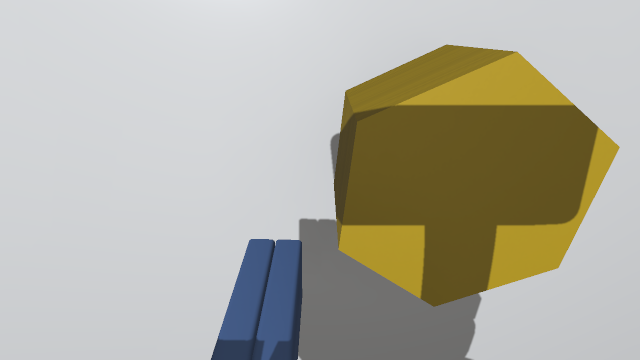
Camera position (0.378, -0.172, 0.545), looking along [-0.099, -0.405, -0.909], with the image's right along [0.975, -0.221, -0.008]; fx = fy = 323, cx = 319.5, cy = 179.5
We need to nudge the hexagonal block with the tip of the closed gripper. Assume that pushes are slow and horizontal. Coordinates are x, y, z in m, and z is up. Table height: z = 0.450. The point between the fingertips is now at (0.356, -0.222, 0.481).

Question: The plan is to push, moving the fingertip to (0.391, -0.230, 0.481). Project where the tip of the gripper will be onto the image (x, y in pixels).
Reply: (424, 268)

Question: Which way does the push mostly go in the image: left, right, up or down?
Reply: right

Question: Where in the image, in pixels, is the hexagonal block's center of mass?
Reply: (440, 169)

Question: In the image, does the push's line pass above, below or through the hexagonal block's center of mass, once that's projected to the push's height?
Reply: Below it

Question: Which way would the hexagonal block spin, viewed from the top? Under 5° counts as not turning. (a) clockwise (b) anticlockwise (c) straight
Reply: b
